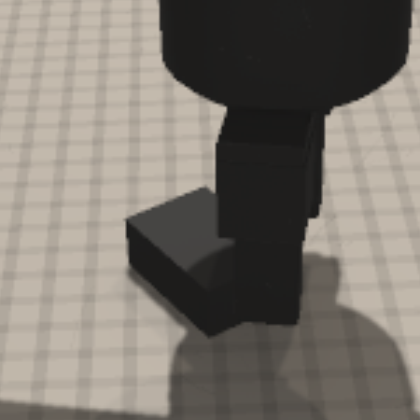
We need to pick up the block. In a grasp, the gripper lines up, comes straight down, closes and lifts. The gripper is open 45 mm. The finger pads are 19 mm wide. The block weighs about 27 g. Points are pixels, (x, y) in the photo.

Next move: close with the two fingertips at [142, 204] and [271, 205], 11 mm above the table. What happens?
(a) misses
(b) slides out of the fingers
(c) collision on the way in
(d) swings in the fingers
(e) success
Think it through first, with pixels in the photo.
Way in: clear.
The fingers overlap it by 8 mm from their tips.
They meet a corner or a slope.
That's too steep for friction to hold.
Answer: b
